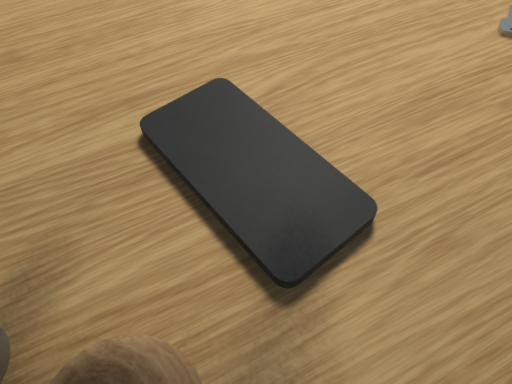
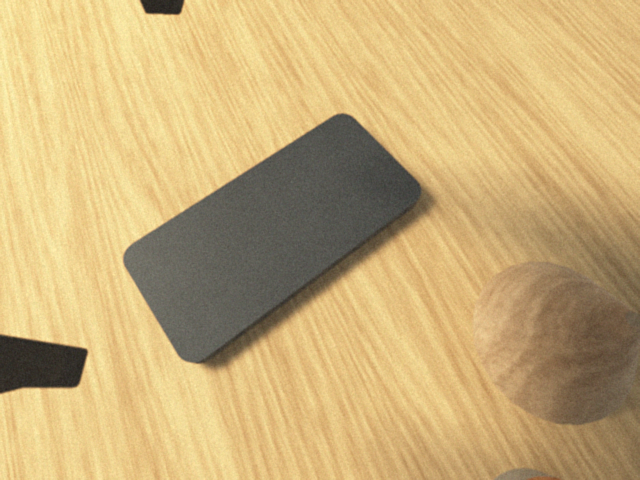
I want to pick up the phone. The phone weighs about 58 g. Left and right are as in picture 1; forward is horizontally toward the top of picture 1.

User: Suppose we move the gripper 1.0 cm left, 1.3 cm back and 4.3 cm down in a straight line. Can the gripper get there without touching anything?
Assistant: Yes.
